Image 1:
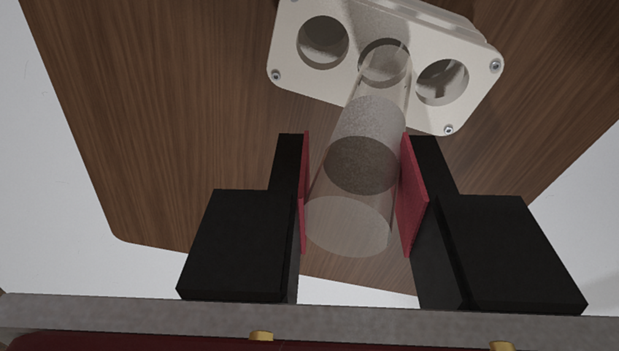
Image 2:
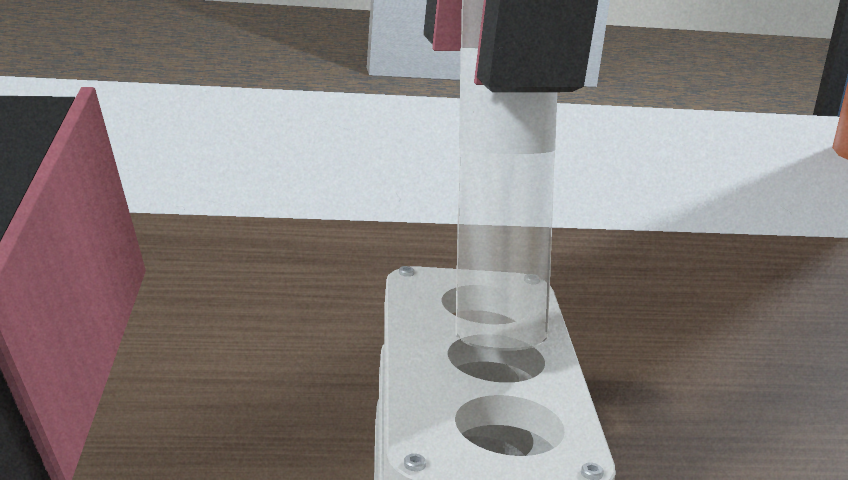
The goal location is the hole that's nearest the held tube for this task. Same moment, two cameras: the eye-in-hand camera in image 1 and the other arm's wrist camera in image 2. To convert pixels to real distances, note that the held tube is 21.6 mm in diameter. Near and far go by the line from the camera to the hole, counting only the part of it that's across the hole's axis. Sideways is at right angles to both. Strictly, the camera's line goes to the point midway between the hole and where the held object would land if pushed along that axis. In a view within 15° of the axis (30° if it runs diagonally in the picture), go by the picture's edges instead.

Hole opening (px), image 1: (383, 64)
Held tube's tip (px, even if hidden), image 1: (386, 69)
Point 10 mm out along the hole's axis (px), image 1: (385, 74)
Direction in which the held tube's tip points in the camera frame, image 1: [0.29, -0.65, 0.70]
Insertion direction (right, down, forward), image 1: [0.09, -0.67, 0.73]
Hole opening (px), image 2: (496, 357)
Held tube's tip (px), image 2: (501, 338)
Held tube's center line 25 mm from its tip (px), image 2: (504, 233)
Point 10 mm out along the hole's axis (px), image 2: (500, 319)
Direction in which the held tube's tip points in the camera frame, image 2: [-0.01, 0.98, 0.20]
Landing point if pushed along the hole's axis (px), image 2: (498, 359)
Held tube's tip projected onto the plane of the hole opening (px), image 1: (385, 64)
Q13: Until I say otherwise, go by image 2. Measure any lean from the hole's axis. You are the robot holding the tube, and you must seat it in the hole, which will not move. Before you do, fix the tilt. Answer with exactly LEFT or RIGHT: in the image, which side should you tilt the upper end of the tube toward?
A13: RIGHT
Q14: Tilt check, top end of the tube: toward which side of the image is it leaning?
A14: Left
